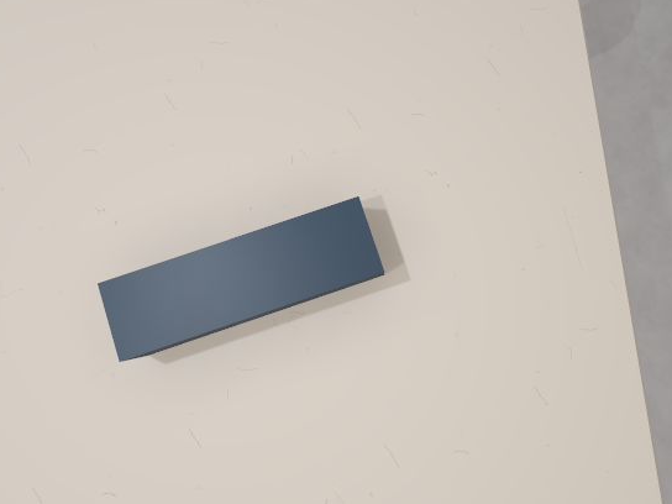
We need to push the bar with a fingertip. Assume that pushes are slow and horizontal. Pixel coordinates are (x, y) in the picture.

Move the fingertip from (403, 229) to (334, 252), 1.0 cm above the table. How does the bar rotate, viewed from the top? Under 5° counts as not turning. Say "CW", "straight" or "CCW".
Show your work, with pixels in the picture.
In the picture, it goes mostly left.
The center of mass is at (249, 279).
The push's line passes through the center of mass.
Pushing left, through the center of mass, slides it with almost no turn.
Answer: straight
